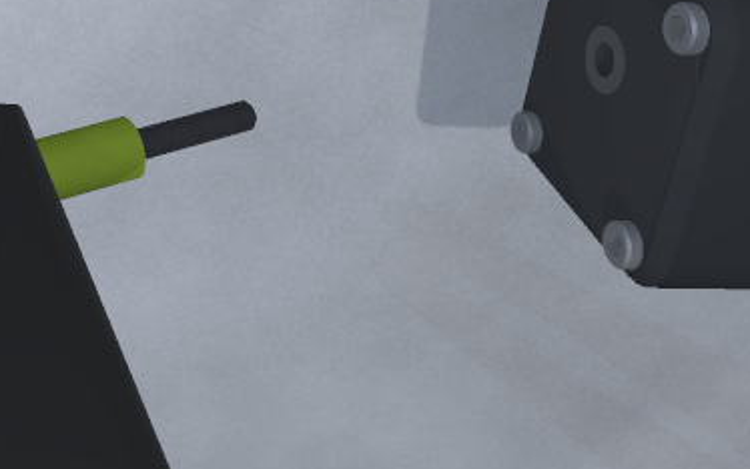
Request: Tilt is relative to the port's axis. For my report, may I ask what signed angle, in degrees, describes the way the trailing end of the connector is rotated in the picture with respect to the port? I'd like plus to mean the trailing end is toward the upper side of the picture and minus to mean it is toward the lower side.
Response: -14°
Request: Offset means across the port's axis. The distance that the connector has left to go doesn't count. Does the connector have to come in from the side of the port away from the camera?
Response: Yes
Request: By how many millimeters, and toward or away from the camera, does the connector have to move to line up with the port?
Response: 4.5 mm toward the camera.
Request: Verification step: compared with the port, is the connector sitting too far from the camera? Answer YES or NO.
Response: YES
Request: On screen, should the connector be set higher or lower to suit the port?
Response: higher
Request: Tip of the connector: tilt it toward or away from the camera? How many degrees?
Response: Toward, 17°
